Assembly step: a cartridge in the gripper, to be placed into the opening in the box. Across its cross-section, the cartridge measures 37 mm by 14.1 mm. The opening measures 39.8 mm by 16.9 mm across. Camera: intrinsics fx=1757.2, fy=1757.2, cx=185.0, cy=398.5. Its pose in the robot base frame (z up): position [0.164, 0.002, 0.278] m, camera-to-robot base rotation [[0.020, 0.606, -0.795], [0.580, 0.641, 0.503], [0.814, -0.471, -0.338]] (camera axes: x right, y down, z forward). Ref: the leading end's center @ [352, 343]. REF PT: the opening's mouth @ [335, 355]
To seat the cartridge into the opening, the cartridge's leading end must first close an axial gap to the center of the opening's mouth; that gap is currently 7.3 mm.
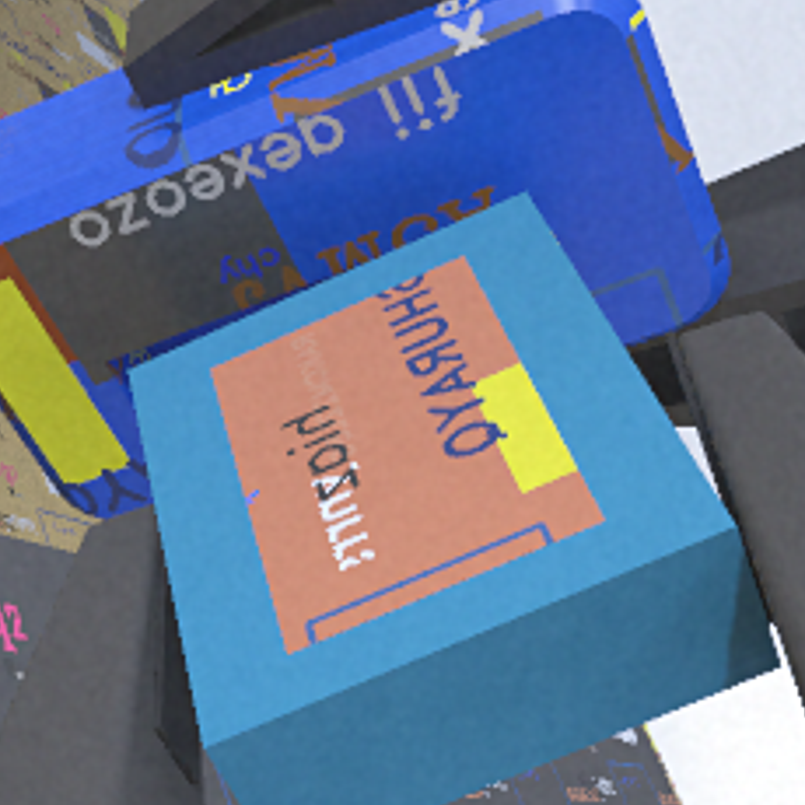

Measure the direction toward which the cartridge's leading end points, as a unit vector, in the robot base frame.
[-0.99, -0.03, -0.12]
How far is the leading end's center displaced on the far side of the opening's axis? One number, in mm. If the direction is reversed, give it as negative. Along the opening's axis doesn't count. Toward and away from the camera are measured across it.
-6.7
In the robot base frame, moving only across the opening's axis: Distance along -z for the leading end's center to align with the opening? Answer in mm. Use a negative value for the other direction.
4.5
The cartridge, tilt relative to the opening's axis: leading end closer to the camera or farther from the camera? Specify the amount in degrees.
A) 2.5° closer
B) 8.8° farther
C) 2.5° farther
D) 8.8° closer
C
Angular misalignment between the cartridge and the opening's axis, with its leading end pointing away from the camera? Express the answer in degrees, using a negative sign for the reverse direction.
2.5
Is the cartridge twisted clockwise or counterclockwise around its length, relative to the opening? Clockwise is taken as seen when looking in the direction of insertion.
Clockwise
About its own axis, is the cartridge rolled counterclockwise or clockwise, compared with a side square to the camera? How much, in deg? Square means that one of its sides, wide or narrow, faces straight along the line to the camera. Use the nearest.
Counterclockwise, 2.8°
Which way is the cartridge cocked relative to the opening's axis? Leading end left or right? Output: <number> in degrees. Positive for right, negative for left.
-8.9
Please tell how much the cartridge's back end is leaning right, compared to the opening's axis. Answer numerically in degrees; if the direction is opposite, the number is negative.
8.9
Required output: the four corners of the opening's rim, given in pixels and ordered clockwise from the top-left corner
[104, 362], [509, 207], [569, 347], [182, 485]
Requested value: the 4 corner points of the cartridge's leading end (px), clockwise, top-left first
[127, 370], [525, 191], [572, 316], [192, 483]
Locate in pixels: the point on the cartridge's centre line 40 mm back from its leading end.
[476, 656]
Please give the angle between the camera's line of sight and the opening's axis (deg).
37.3°
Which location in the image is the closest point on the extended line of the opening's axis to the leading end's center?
[340, 404]
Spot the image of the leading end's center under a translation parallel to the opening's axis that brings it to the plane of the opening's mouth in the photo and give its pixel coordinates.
[347, 295]
